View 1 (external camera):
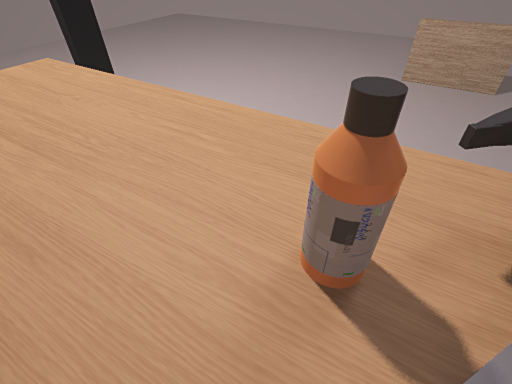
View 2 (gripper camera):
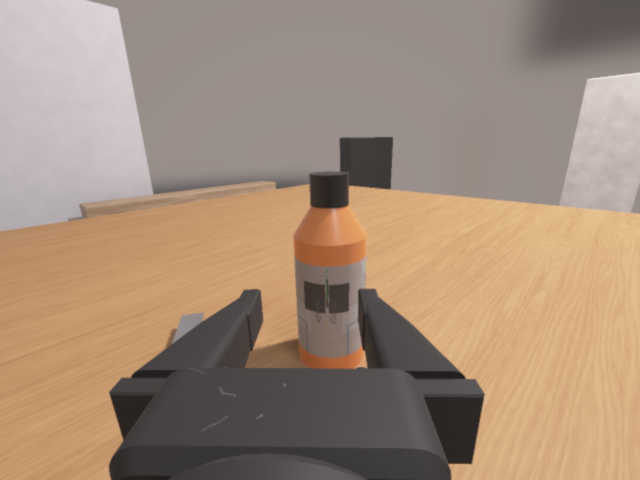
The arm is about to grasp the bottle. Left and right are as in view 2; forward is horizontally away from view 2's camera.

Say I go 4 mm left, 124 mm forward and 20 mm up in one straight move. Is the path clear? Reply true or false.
false
